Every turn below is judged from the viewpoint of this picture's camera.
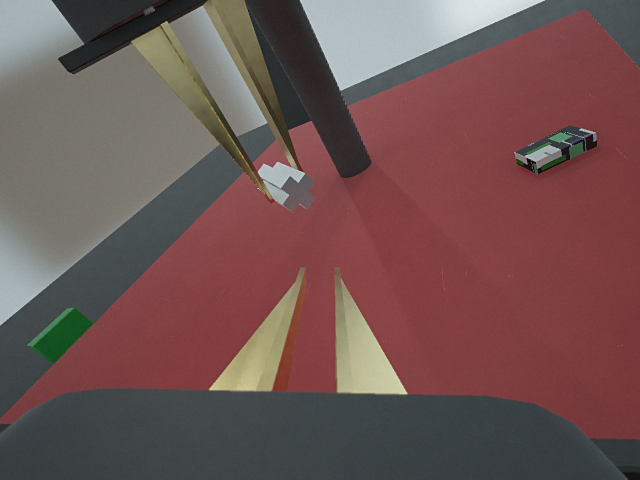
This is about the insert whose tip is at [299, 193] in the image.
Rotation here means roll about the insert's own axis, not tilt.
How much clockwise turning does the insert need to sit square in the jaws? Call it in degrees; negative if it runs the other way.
20
